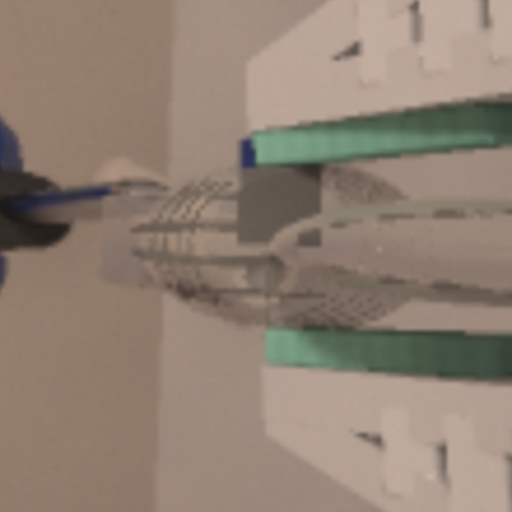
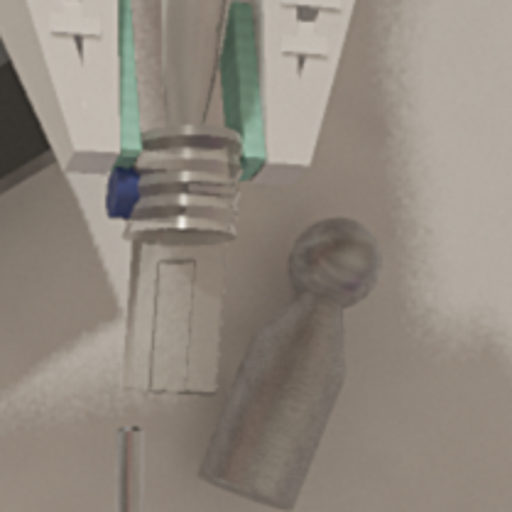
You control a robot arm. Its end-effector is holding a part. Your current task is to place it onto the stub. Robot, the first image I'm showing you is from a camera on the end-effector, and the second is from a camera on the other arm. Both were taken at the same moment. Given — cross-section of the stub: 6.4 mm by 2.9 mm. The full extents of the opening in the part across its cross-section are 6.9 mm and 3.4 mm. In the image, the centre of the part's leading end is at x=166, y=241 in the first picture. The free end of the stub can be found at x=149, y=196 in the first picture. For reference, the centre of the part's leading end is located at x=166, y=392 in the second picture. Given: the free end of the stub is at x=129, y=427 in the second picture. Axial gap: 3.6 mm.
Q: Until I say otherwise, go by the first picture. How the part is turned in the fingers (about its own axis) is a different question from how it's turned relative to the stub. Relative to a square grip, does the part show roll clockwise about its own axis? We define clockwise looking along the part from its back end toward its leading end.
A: Yes

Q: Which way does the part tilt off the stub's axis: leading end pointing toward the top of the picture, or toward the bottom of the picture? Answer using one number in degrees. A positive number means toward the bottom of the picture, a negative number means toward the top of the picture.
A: -1

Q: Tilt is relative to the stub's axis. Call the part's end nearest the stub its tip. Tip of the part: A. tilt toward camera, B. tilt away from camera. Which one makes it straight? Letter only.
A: A

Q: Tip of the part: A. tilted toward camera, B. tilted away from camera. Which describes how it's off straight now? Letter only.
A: B

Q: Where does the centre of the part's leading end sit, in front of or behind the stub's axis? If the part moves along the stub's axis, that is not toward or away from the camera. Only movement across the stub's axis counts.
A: In front

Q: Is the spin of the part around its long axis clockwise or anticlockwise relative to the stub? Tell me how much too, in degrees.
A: Anticlockwise, 8°

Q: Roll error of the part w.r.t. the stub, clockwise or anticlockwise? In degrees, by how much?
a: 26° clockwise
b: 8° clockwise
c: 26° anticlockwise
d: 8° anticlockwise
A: d
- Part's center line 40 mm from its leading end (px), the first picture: x=458, y=250
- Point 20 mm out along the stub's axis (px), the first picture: x=290, y=182
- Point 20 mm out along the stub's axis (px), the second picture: x=130, y=228
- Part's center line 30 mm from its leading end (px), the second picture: x=189, y=84
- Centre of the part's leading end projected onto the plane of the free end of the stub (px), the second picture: x=166, y=427
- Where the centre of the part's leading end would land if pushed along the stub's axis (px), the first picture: x=145, y=242

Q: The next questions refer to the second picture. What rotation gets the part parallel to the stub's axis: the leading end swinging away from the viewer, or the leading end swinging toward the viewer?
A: Toward

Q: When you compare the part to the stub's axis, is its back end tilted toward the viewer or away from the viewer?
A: Toward

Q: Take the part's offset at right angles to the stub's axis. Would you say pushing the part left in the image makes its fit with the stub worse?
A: No

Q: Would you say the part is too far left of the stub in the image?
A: No
